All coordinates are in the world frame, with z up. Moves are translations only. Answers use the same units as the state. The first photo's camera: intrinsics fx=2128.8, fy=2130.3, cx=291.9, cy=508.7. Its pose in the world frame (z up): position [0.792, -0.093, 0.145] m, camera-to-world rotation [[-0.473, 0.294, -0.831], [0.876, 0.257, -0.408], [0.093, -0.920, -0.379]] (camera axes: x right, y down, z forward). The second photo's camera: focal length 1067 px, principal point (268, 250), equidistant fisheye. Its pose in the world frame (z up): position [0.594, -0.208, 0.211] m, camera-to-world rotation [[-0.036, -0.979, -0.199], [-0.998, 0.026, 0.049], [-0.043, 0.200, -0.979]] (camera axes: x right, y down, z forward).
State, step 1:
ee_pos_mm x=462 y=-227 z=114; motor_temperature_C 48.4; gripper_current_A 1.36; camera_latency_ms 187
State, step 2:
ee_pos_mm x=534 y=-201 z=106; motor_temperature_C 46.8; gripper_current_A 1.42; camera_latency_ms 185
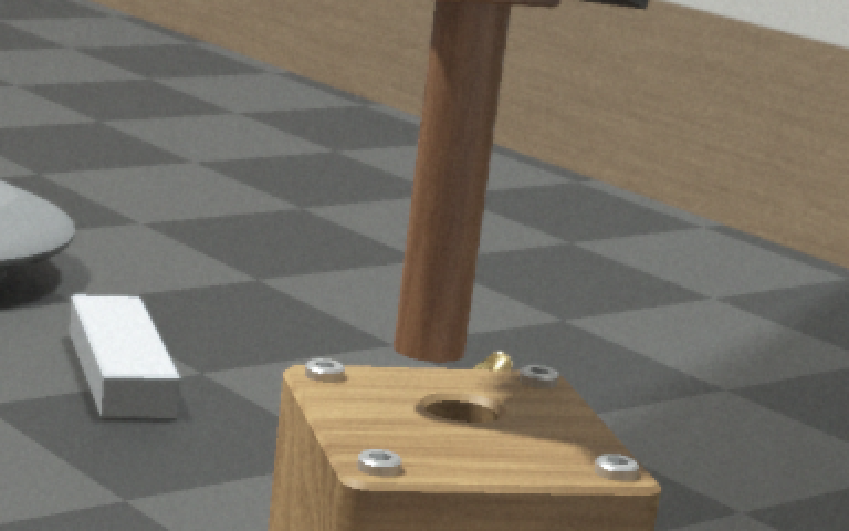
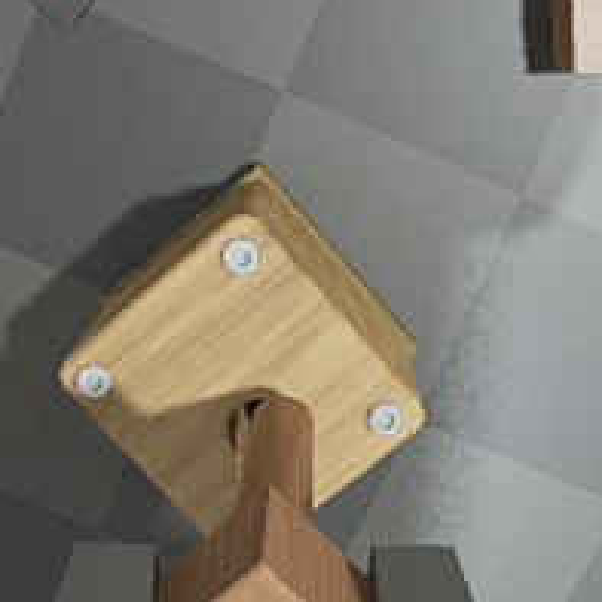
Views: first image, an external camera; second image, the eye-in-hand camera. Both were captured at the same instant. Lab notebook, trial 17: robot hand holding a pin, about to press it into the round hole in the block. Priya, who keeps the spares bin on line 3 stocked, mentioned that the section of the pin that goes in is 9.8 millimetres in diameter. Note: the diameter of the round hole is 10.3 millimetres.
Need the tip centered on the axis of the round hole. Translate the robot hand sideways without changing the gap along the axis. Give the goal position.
x=530 y=-197 z=106
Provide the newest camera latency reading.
185 ms
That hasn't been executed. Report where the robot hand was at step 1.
x=462 y=-227 z=114
